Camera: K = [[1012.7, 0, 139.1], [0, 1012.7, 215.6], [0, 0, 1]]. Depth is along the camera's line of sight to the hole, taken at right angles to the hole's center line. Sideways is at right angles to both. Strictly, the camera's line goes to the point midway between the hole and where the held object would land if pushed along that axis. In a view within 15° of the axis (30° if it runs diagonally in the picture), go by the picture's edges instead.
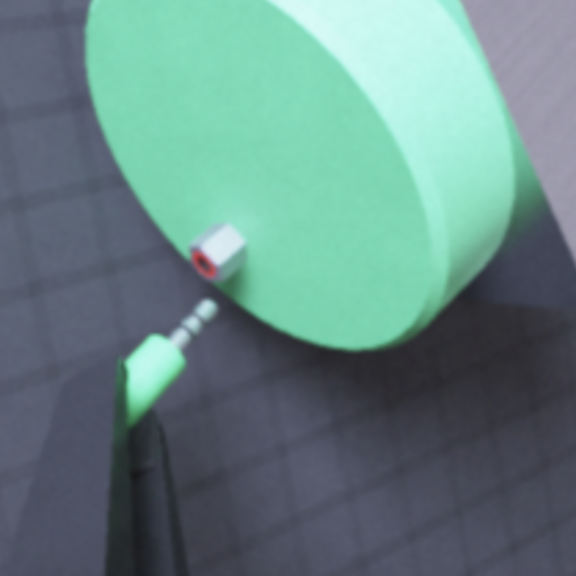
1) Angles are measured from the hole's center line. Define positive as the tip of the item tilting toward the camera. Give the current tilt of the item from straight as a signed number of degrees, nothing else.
-6
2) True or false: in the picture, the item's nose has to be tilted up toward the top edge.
False
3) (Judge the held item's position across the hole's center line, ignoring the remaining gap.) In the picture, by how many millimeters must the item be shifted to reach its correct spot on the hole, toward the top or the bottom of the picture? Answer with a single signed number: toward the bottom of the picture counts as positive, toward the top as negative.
-7 mm
